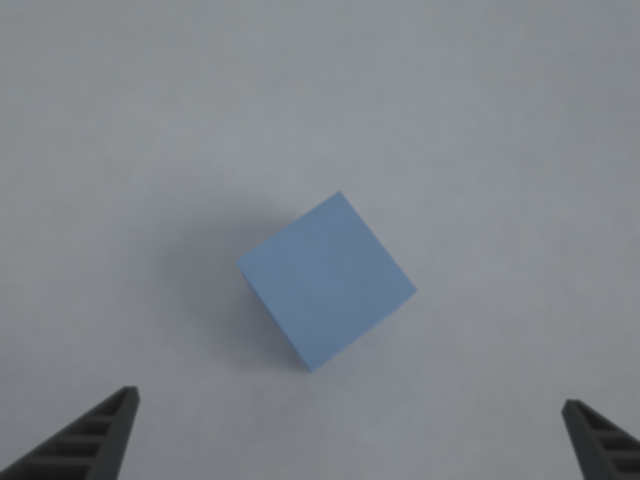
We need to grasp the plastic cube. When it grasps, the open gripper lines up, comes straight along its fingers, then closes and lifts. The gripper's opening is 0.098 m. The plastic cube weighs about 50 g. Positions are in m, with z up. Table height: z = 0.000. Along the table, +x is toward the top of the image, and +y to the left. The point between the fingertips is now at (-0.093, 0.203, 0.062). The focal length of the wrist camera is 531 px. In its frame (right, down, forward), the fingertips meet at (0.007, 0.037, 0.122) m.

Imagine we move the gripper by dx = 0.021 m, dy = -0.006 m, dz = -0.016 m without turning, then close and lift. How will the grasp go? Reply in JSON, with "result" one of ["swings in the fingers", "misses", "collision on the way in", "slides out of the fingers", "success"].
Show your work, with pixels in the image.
Open fingertips: (185, 313) and (547, 325)
Their height above the table: 0.046 m
Way in: clear.
Between the pads: nothing. They close 0.008 m to the side of it.
Answer: {"result": "misses"}

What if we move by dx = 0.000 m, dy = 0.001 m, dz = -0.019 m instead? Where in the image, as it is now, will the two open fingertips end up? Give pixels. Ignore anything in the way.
(157, 393) and (526, 403)
